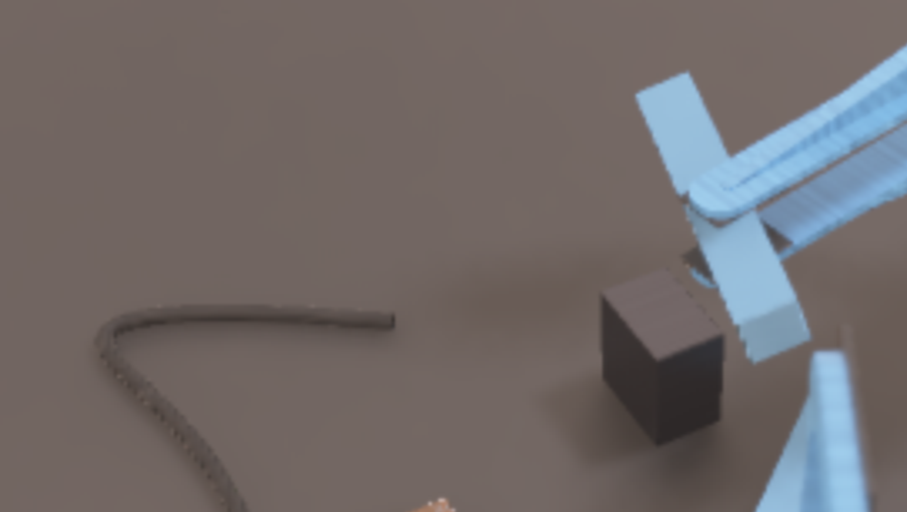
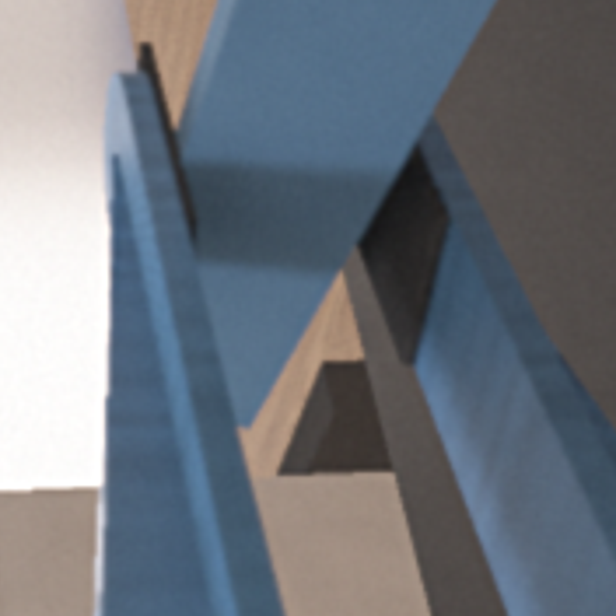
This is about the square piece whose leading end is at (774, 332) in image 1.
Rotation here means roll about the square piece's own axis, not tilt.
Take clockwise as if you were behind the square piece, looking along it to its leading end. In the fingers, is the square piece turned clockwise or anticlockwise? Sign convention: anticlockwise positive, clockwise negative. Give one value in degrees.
-16

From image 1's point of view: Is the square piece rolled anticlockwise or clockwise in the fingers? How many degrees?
16° anticlockwise

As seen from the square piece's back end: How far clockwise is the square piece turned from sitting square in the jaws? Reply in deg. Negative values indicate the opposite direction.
16
